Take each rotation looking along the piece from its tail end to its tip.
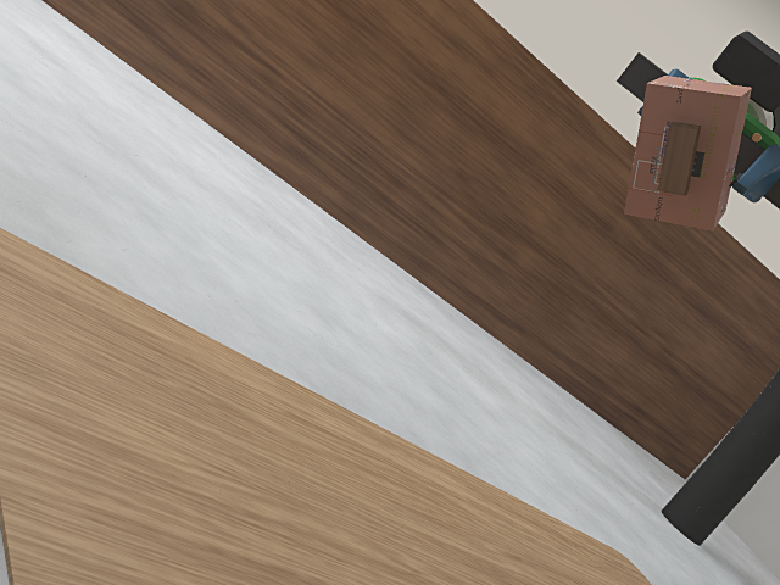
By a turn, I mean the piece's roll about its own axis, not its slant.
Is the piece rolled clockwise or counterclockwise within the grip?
clockwise
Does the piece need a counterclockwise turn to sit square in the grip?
yes
